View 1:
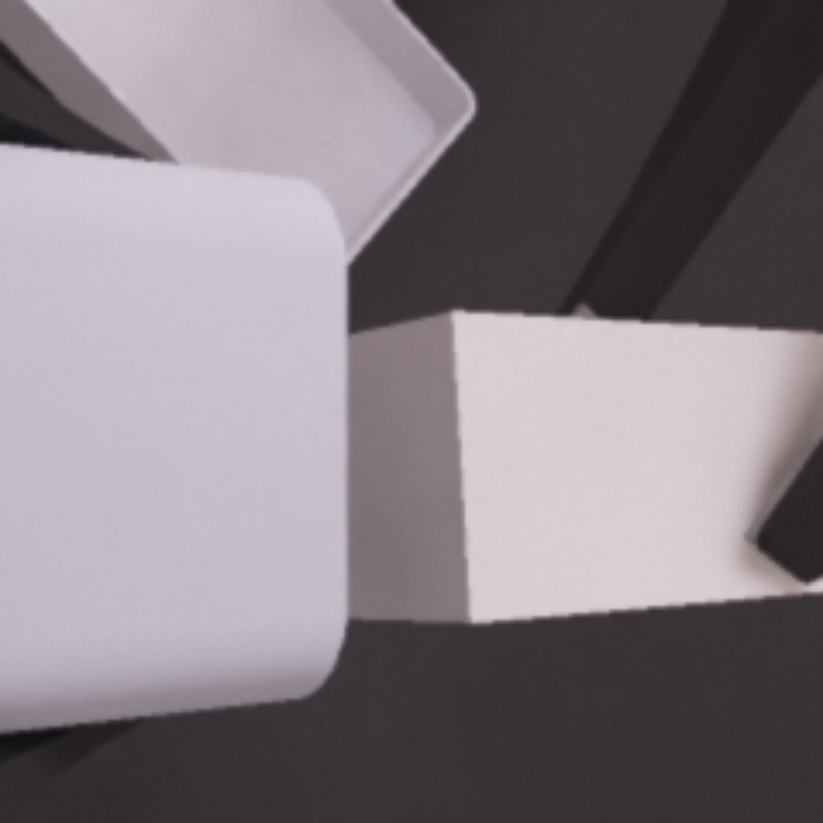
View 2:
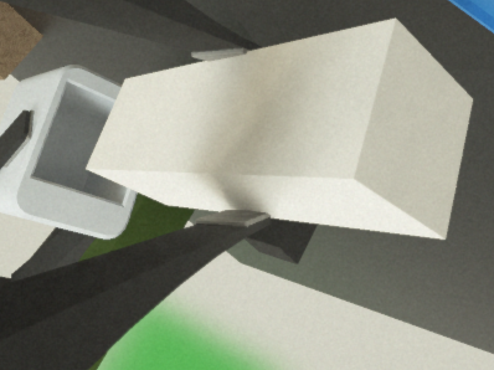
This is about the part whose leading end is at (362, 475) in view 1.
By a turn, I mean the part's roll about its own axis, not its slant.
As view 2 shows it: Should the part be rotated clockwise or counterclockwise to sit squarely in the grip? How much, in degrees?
26.2° counterclockwise

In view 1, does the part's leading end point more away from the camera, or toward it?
toward
